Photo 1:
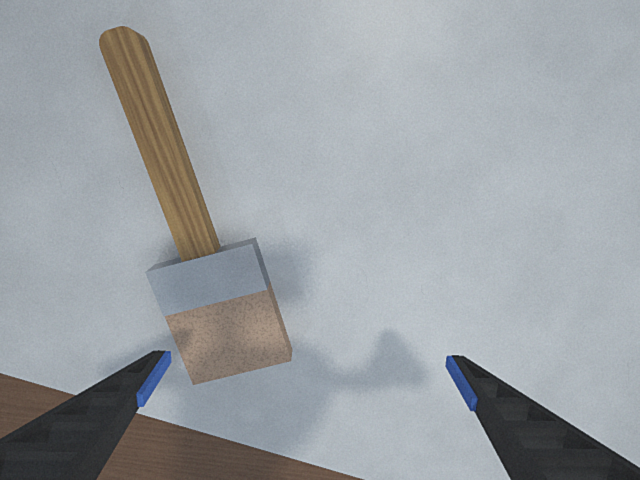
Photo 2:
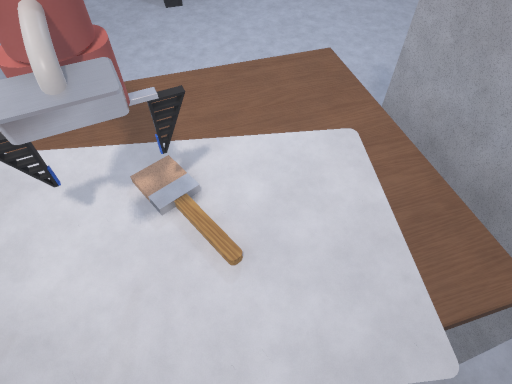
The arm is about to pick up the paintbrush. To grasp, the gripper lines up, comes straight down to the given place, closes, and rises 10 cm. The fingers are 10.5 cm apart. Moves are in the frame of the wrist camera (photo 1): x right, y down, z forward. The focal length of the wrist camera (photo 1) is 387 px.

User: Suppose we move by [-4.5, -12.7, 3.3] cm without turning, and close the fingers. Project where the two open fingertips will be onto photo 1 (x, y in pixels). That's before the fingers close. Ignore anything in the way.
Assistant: [102, 62] and [326, 69]

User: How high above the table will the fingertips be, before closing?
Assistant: 0.5 cm

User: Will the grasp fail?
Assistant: No.
